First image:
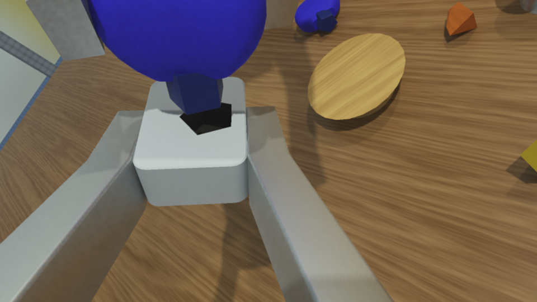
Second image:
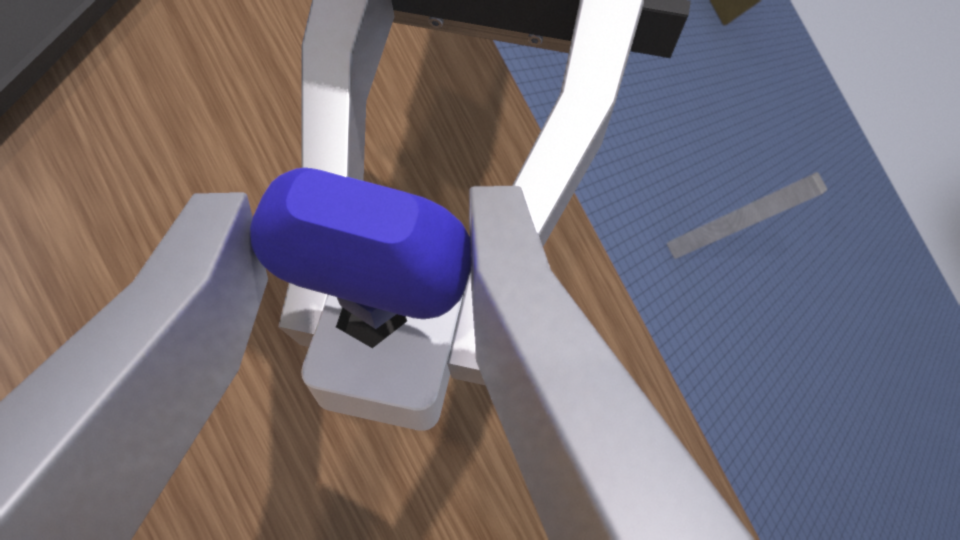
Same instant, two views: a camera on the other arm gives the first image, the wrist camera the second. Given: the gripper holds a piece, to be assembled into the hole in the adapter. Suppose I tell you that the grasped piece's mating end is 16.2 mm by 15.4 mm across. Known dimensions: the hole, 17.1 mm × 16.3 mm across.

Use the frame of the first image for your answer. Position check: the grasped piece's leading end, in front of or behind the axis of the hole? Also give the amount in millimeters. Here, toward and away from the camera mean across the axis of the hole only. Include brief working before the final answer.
The first image: leading end at (199, 99), hole at (208, 115)
The second image: leading end at (376, 294), hole at (371, 313)
Let g be the gap along the axis, d the offset away from the first image's camera, and s the offset to the right in the first image
s ≈ -1.9 mm
In the first image it looks 5.1 mm out along the axis: 0.75 g + 0.66 d + 0.01 s = 5.1
In the second image it looks 3.8 mm out along the axis: 0.43 g - 0.83 d + 0.34 s = 3.8
Solving: g = 7.9 mm, d = -1.3 mm
Final answer: in front, 1.3 mm
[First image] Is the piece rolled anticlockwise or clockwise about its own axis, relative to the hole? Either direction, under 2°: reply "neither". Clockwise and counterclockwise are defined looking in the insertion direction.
clockwise
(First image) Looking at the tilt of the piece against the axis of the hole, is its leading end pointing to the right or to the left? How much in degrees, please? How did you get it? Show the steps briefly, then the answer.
Leading end at (199, 99)
20 mm back along its center line: (186, 34)
If it were straight, that would be at (189, 37)
The difference has a component of 2.8 px to the left
At about 3.97 px/mm, that's 2.8 / 3.97 = 0.7 mm
Its back end leans asin(0.7 / 20) = 2° that way, so its leading end points to the right
Final answer: right, 2°
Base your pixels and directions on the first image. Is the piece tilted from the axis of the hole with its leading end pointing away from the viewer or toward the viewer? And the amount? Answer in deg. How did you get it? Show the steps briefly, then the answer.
Leading end at (199, 99)
20 mm back along its center line: (186, 34)
If it were straight, that would be at (189, 37)
The difference has a component of 4.1 px away from the viewer
At about 2.01 px/mm, that's 4.1 / 2.01 = 2.0 mm
Its back end leans asin(2.0 / 20) = 6° that way, so its leading end points toward the viewer
Final answer: toward, 6°
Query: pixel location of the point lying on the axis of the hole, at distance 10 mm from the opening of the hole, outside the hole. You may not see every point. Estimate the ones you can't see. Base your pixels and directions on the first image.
(204, 90)
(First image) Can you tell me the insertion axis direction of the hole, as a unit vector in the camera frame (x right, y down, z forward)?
[-0.01, 0.68, 0.73]
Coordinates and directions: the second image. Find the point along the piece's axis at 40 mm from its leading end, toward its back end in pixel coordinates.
(355, 216)
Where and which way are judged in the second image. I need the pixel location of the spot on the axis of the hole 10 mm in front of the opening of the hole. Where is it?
(366, 295)
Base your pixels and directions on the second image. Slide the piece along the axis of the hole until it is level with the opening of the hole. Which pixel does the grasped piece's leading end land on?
(380, 309)
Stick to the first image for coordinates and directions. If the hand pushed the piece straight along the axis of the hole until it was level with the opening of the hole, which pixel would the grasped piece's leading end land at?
(202, 119)
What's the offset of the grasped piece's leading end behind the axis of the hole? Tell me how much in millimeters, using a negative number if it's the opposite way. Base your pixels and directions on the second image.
0.5
